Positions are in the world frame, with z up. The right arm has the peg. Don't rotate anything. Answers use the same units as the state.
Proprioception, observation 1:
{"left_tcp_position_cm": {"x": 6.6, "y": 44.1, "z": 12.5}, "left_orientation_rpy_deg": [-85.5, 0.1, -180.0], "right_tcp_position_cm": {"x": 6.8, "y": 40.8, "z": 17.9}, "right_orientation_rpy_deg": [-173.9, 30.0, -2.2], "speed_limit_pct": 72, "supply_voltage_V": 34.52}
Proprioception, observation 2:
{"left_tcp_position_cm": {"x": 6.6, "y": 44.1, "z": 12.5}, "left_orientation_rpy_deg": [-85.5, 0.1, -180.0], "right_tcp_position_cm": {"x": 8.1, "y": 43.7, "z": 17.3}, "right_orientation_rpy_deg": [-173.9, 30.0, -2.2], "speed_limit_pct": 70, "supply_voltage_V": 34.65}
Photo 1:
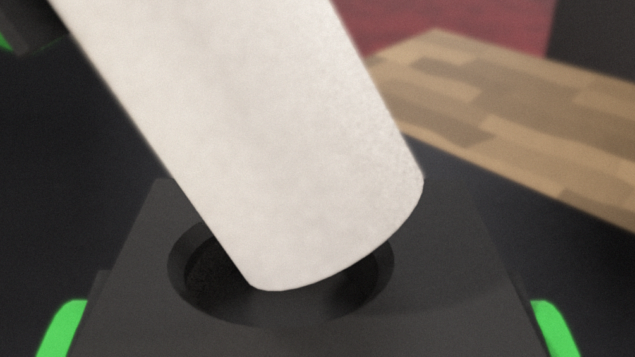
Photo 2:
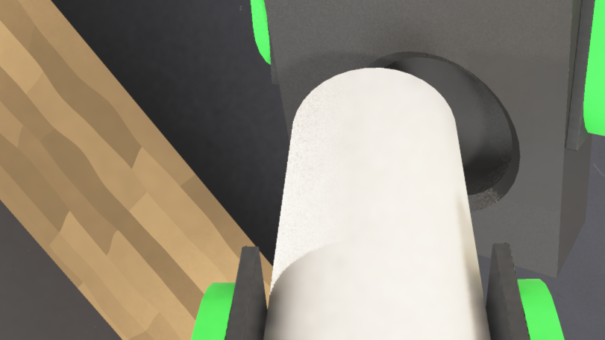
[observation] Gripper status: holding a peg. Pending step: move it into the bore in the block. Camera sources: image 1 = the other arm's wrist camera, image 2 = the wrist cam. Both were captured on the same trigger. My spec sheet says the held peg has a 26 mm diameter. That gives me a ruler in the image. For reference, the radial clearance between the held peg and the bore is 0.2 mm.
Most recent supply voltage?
34.65 V

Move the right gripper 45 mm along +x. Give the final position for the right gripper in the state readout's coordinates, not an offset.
{"x": 12.6, "y": 43.7, "z": 17.3}
